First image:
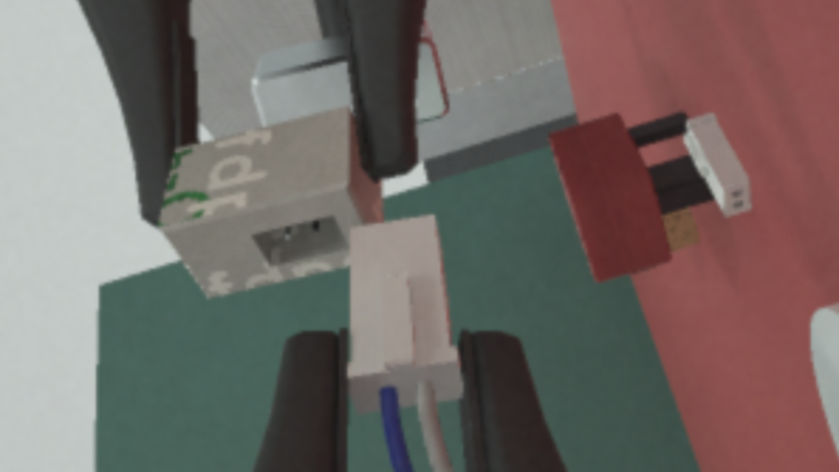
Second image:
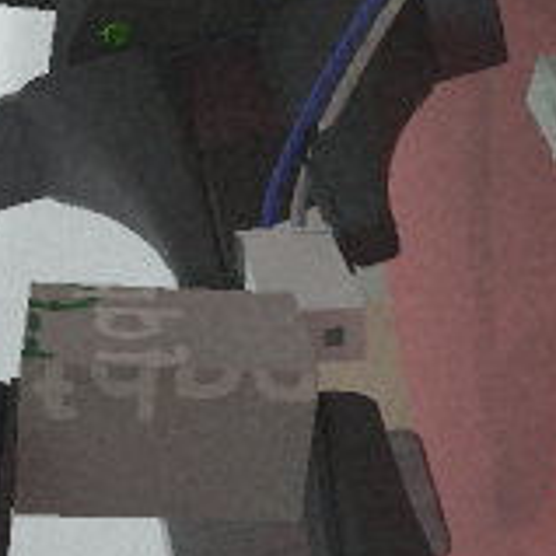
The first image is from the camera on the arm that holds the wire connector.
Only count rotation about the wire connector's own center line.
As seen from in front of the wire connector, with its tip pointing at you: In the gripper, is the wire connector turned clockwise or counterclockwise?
clockwise
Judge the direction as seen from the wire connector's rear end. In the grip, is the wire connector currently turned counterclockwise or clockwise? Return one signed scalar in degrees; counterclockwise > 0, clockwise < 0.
13
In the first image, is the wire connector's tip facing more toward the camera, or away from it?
away
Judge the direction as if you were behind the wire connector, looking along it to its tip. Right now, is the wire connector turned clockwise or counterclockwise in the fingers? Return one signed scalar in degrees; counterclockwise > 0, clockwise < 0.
13
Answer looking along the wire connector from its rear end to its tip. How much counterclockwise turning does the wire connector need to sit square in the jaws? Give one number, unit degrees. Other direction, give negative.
-13
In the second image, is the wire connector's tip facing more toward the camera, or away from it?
toward
